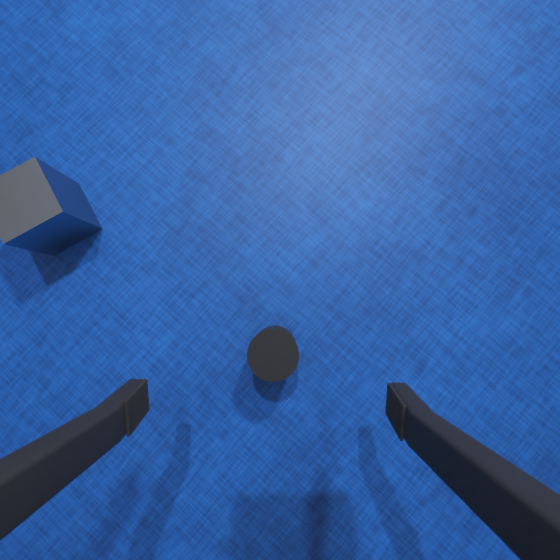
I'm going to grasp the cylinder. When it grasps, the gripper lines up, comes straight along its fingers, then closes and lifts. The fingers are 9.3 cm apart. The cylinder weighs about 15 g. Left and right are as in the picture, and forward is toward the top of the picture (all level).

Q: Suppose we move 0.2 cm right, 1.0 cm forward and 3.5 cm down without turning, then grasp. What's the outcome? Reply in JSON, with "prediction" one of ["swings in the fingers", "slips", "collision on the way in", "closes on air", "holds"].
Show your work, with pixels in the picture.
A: Open fingertips: [183, 355] and [365, 357]
Their height above the table: 2.7 cm
Way in: clear.
The fingers overlap it by 0.5 cm from their tips.
Width at the pads: 2.5 cm
Once gripped, the pads press on it head-on.
Weight: about 15 g
Center of mass: [274, 350]
The pads can hold that.
Answer: {"prediction": "holds"}
